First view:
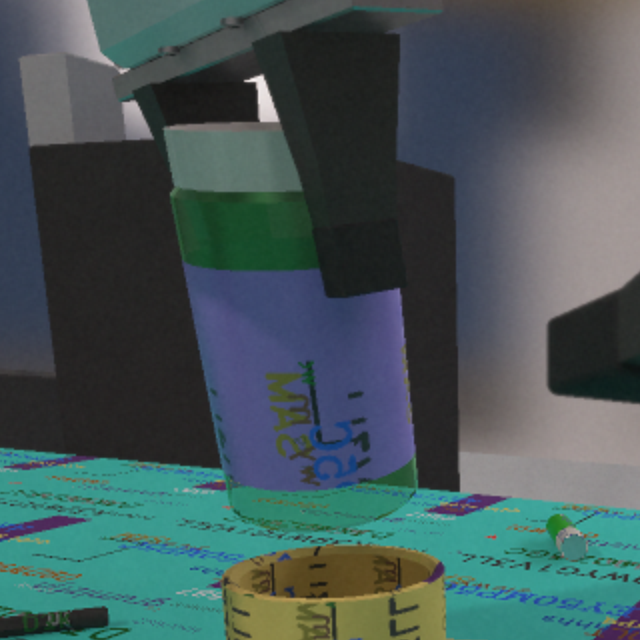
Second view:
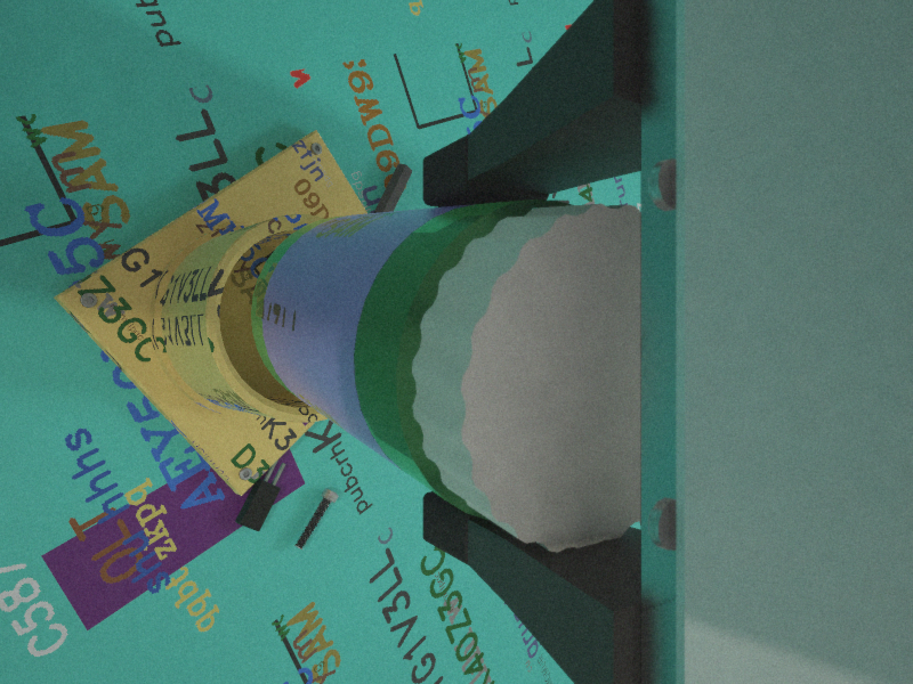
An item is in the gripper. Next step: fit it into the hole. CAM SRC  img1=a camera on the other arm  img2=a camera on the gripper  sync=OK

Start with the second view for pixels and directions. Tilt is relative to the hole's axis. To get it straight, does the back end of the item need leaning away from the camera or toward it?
Away from the camera
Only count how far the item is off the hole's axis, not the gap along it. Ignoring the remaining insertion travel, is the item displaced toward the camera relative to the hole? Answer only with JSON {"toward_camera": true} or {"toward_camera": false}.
{"toward_camera": true}
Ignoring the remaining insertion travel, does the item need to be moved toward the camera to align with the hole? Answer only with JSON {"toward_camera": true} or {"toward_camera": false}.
{"toward_camera": false}
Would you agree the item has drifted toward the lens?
Yes
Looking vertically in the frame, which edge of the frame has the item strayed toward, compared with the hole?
The top edge
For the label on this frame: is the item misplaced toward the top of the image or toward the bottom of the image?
Top
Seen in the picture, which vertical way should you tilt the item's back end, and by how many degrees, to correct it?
Up, 7°
